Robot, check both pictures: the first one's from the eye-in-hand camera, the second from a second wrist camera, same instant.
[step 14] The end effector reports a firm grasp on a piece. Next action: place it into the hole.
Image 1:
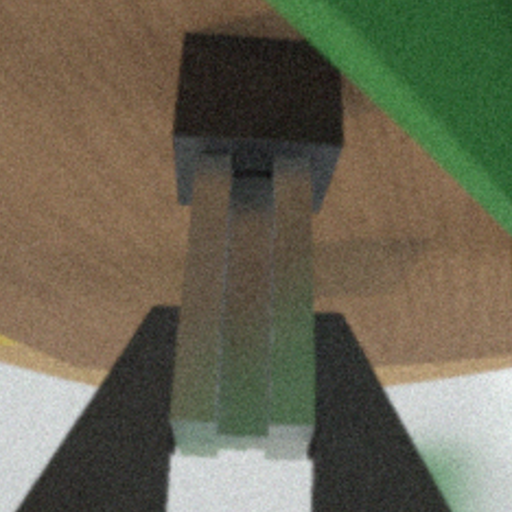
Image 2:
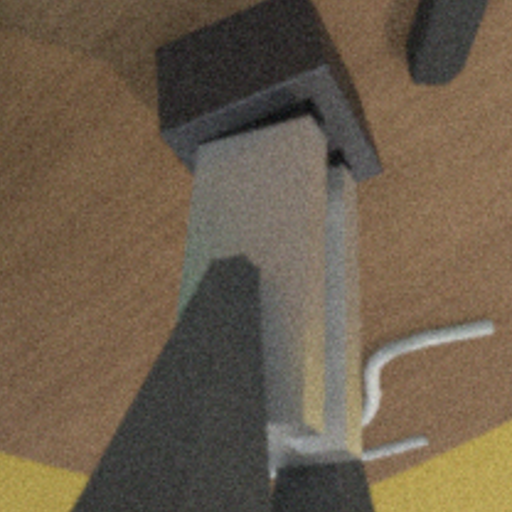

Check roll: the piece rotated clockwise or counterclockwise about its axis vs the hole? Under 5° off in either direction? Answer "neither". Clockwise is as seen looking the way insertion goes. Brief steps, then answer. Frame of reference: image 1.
Across its leading end, its midline runs from (199, 187) to (306, 191)
Matched to the hole, that would run from (199, 185) to (305, 193)
So it's rolled about 3° counterclockwise
=> neither
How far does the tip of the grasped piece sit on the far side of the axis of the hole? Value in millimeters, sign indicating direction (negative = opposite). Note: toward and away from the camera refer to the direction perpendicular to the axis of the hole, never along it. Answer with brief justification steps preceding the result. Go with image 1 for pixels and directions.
Image 1: leading end at (252, 189), hole at (253, 179)
Image 2: leading end at (279, 166), hole at (278, 156)
Let g be the gap along the axis, d the offset away from image 1's camera, and s the offset to the right in image 1
s ≈ 0.0 mm
In image 1 it looks 2.1 mm out along the axis: 0.9 g + 0.44 d = 2.1
In image 2 it looks -0.1 mm across the axis (right is positive): 0.95 d - 0.31 s = -0.1
Solving: g = 2.4 mm, d = -0.1 mm
=> -0.1
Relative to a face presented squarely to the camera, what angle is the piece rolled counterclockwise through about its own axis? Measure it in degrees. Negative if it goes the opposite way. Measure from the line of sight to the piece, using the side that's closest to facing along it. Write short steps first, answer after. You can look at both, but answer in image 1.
Across its leading end, its midline runs from (199, 187) to (306, 191)
Square to the camera, that would run from (199, 187) to (306, 191)
So it's rolled about 0°
=> 0
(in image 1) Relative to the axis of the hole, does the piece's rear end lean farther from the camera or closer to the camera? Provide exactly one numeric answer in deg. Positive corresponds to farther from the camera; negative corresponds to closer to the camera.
-12
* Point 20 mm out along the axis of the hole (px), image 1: (249, 270)
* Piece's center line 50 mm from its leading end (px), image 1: (242, 423)
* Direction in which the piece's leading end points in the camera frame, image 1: [0.03, -0.71, 0.71]
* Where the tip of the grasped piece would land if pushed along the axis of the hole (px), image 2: (277, 156)
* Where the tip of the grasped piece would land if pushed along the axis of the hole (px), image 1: (253, 179)
